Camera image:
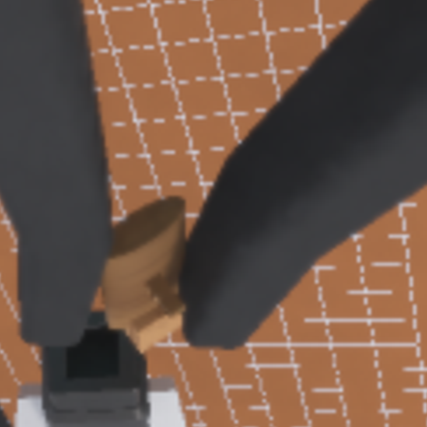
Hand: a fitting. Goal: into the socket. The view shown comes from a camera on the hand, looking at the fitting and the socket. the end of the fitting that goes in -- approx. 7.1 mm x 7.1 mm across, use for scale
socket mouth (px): [91, 351]
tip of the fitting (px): [147, 318]
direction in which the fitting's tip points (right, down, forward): [0.21, 0.34, 0.92]
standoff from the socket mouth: 0.0106 m
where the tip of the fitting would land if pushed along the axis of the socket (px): [147, 344]
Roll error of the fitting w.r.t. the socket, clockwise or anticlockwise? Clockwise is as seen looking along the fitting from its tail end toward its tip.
anticlockwise
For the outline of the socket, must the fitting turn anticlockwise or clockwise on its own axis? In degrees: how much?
clockwise, 31°
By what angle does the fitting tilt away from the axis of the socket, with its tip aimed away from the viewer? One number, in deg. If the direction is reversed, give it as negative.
3
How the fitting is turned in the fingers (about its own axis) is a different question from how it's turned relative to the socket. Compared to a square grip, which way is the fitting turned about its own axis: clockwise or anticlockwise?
anticlockwise
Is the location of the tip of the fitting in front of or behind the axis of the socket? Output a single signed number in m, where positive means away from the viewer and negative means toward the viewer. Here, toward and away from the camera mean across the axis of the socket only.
0.0007
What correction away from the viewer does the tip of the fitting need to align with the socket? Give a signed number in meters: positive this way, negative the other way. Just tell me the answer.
-0.0007
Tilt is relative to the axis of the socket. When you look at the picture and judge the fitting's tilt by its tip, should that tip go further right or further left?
The tip should go further left.
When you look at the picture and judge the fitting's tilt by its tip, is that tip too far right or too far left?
The tip is too far right.
